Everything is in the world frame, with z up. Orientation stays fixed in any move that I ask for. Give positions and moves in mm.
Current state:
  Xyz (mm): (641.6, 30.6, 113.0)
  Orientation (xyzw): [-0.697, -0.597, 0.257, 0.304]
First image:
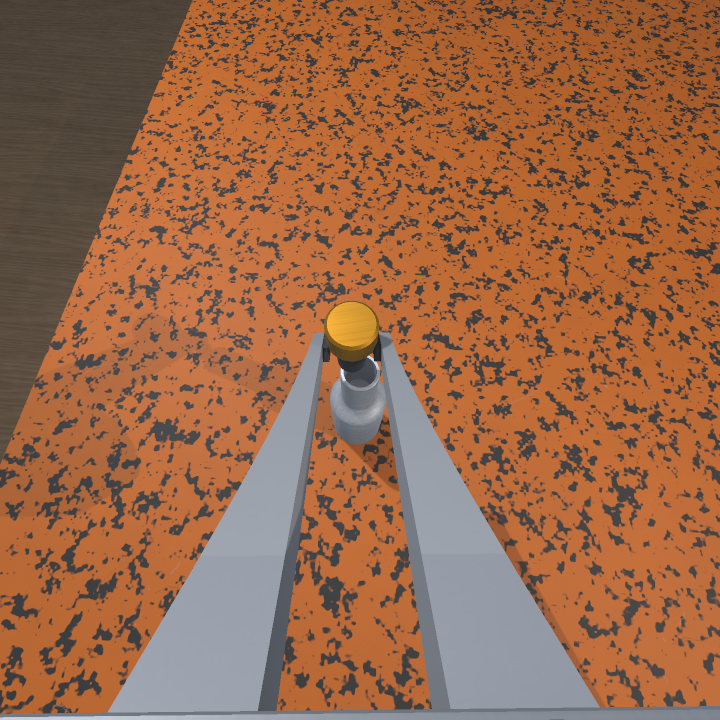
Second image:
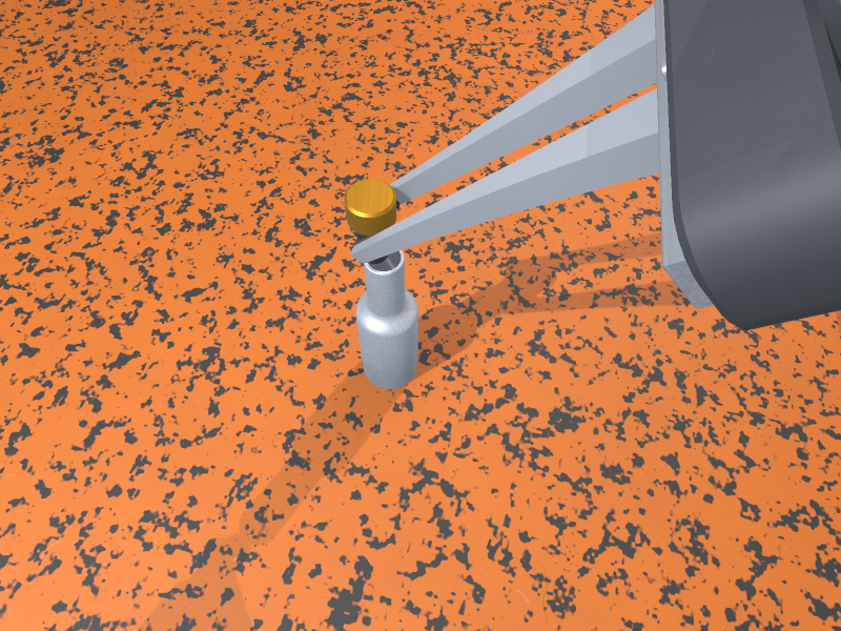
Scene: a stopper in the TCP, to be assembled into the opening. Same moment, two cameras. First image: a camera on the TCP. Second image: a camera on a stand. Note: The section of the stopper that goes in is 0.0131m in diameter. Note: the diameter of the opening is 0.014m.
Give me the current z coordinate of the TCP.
113.0
